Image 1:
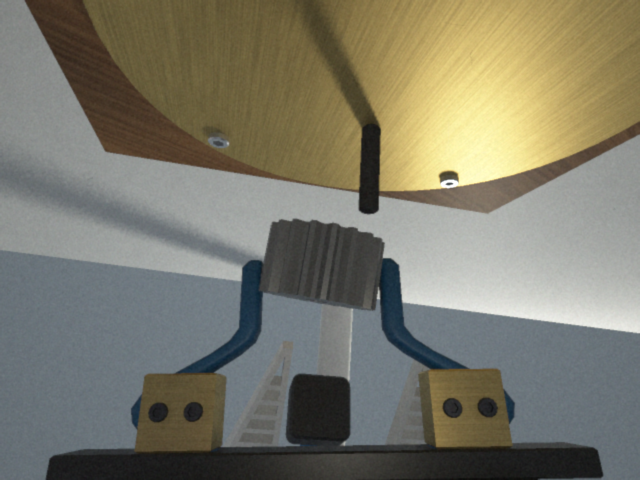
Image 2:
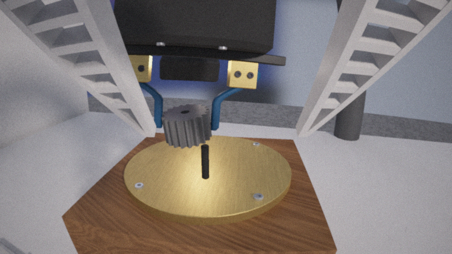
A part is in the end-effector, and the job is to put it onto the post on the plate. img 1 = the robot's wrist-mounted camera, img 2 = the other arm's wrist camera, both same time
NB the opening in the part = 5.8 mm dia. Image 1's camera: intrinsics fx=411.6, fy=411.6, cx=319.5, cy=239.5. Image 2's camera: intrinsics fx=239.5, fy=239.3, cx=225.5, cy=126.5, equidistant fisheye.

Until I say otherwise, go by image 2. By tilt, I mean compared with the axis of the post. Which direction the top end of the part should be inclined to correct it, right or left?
It should be inclined to the right.
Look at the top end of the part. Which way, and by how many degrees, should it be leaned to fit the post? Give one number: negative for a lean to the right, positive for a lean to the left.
-6°
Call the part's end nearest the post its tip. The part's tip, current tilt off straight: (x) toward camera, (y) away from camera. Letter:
y
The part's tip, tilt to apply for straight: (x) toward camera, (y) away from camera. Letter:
x
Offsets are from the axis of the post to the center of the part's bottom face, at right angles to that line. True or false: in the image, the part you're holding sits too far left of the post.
True
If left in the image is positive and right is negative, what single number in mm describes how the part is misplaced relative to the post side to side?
+10.8 mm
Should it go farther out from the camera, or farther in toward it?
Farther out from the camera, 1.8 mm.
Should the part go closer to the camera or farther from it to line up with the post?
Farther
